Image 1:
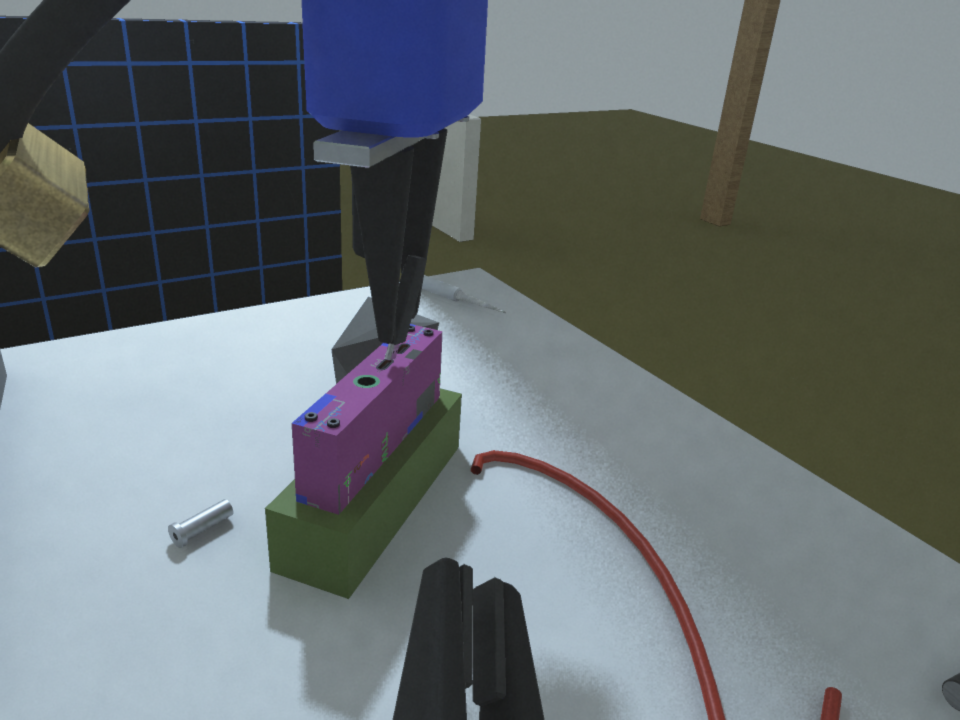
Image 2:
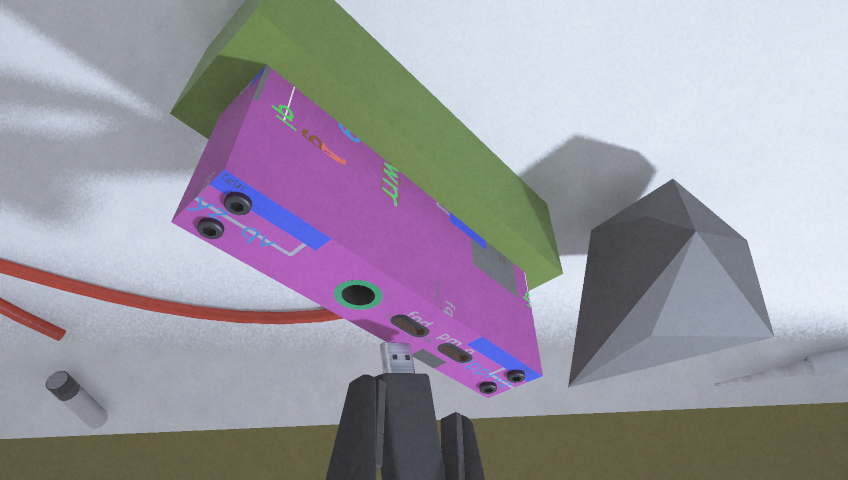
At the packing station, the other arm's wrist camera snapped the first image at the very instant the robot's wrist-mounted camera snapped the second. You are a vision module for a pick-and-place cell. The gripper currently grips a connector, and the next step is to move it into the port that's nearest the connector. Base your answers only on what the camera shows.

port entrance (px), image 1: x=385, y=364
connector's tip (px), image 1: x=390, y=358
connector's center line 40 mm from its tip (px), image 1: x=416, y=260
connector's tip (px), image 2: x=395, y=343
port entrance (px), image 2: x=410, y=326
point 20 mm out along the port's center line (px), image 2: x=408, y=411
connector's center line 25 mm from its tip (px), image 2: x=412, y=466
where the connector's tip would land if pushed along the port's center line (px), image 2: x=395, y=328
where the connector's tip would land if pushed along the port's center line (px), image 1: x=389, y=367
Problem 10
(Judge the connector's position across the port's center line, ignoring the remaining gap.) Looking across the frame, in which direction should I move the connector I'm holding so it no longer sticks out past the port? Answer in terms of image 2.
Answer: To the right.
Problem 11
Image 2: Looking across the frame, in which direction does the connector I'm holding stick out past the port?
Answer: To the left.
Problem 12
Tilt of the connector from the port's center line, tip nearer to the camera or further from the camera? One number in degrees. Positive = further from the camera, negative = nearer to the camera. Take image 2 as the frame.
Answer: -19
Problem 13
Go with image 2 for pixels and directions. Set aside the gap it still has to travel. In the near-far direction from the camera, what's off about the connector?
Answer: It's too far from the camera.
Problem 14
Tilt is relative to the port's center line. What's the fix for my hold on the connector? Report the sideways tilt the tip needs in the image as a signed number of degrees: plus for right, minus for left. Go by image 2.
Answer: 10°
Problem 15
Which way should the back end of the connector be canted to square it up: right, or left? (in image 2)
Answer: It should be canted left.
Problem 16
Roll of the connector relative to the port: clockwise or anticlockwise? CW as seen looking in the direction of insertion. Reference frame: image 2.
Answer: anticlockwise
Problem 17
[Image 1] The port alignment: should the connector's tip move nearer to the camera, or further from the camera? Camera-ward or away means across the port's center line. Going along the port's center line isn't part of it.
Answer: further
